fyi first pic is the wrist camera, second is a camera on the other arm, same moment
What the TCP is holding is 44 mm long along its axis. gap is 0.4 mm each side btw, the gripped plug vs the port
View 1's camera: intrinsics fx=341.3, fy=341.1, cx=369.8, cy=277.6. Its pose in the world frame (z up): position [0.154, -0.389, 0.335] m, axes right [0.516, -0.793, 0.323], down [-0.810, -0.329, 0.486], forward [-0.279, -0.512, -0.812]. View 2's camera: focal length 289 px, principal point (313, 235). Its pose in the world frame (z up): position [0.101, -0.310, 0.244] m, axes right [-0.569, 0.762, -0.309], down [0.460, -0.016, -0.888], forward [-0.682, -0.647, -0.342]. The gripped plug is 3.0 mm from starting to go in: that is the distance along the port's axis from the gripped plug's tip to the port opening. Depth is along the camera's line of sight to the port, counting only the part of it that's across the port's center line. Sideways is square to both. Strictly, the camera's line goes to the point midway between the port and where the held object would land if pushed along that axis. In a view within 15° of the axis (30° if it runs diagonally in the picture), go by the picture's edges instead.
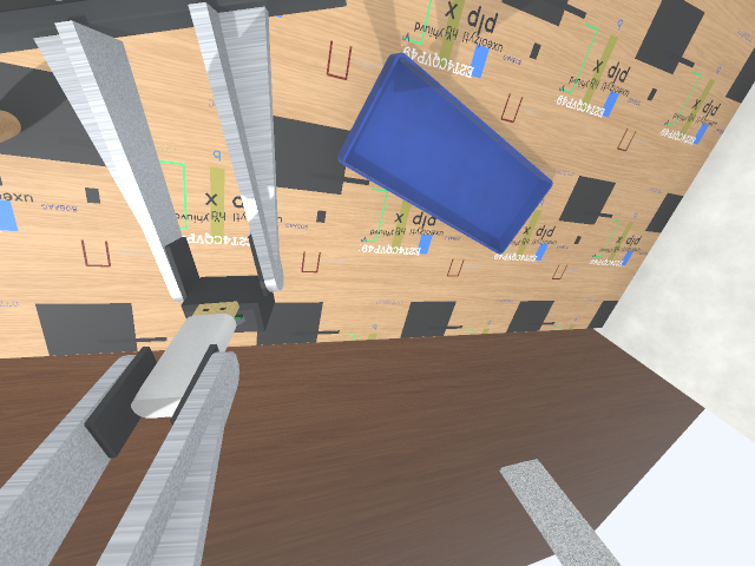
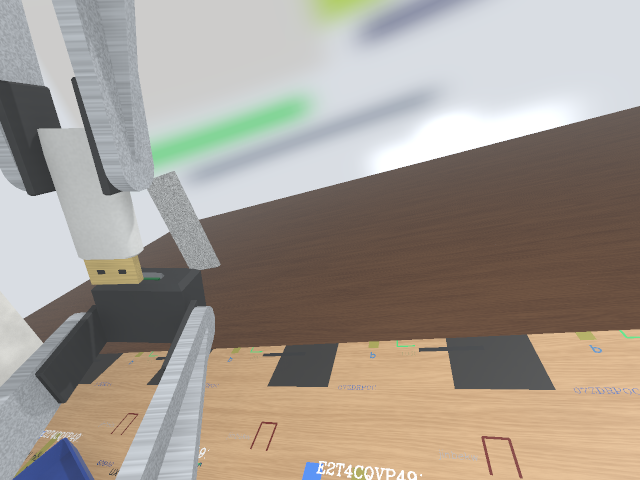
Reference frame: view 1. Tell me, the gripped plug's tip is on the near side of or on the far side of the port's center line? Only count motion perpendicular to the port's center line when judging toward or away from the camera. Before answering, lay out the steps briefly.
View 1: tip at (220, 307), port at (226, 320)
View 2: tip at (120, 280), port at (142, 276)
Let g be the gap along the axis, d the offset away from view 1's camera, and s the offset to the right in view 1
s ≈ -4.0 mm
In view 1 it looks -3.5 mm out along the axis: 0.7 g + 0.72 d + 0.01 s = -3.5
In view 2 it looks -5.9 mm across the axis (right is positive): 0.94 d - 0.34 s = -5.9
Solving: g = 3.0 mm, d = -7.7 mm
Final answer: near side
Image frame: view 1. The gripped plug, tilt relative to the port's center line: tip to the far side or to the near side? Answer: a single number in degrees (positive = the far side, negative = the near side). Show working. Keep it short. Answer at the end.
If it were straight, the gripped plug would be seen about 43° from end-on
It's seen about 42° from end-on
Its back end leans 43 - 42 = 1° to the near side, so its tip points to the far side
Final answer: 1
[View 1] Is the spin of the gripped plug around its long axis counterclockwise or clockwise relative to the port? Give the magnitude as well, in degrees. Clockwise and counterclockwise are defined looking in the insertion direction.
counterclockwise, 3°
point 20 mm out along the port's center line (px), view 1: (207, 357)
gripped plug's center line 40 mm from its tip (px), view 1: (170, 395)
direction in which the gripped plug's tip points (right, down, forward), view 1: [-0.03, -0.53, 0.85]
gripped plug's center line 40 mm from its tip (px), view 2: (80, 143)
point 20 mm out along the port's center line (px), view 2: (128, 219)
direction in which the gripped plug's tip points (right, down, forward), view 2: [0.02, 0.93, 0.36]
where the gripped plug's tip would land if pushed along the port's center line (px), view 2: (122, 289)
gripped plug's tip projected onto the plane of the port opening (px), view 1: (223, 302)
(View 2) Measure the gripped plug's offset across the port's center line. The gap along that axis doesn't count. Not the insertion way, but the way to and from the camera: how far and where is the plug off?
6.2 mm too close to the camera
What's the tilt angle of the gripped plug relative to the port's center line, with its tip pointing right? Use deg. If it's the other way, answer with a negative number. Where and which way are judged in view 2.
1
